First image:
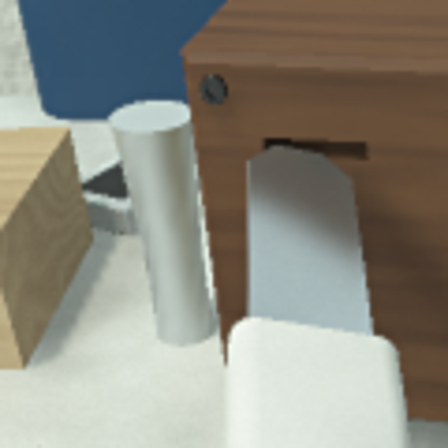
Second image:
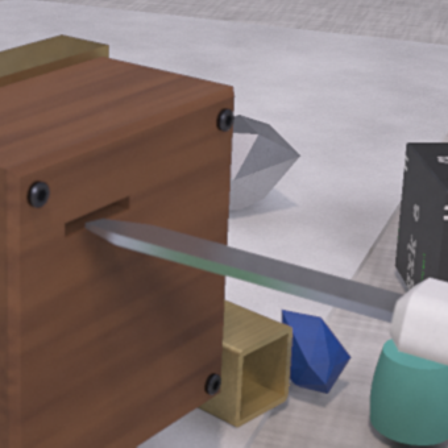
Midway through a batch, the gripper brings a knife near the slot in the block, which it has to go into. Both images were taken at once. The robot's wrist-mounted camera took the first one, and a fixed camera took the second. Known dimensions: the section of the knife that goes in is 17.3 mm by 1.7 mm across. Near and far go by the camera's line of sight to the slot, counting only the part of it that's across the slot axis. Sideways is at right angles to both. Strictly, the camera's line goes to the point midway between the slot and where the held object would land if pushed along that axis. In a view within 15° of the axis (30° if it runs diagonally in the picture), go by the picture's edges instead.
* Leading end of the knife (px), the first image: (298, 151)
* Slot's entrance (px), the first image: (315, 148)
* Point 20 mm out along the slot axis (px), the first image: (287, 198)
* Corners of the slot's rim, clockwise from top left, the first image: (262, 137), (368, 142), (368, 160), (263, 154)
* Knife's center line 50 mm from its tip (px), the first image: (310, 323)
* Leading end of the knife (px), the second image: (94, 223)
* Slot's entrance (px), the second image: (97, 216)
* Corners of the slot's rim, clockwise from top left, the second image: (64, 223), (129, 195), (129, 210), (64, 239)
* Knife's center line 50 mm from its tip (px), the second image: (368, 300)
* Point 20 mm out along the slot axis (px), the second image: (187, 246)
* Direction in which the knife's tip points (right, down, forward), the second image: [-0.89, -0.22, 0.40]
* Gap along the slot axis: 1.4 mm
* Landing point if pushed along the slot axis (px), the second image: (88, 221)
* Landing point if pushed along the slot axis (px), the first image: (300, 148)
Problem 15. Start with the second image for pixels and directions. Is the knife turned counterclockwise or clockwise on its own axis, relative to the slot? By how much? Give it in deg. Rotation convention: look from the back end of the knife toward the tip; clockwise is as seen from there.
Clockwise, 16°
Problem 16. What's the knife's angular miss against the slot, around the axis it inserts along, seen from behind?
16 degrees clockwise
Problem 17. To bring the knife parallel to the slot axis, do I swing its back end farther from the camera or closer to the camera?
Closer
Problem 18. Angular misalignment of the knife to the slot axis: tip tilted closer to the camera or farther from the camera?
Closer
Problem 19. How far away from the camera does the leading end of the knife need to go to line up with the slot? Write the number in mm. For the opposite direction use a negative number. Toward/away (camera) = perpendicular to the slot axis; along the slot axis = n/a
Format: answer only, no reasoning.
2.3
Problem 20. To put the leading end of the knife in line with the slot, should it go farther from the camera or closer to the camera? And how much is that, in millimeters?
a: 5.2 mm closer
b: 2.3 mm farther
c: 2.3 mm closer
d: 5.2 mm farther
b
